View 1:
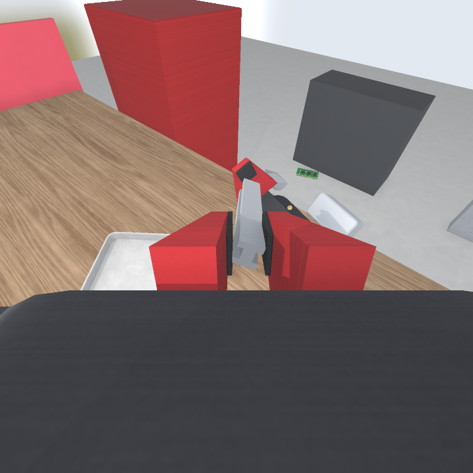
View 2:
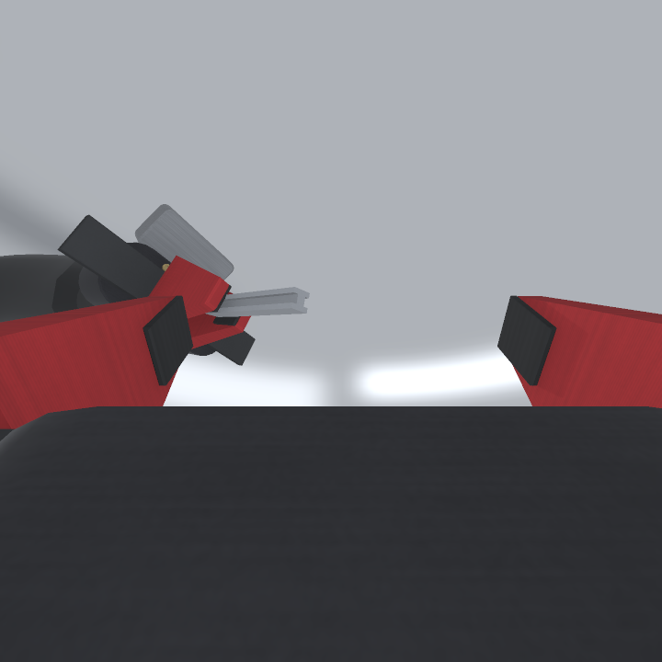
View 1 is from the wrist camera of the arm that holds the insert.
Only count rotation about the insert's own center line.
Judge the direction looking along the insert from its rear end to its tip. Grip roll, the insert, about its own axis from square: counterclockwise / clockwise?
Clockwise
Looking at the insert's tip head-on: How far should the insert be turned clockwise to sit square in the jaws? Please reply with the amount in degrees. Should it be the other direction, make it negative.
19
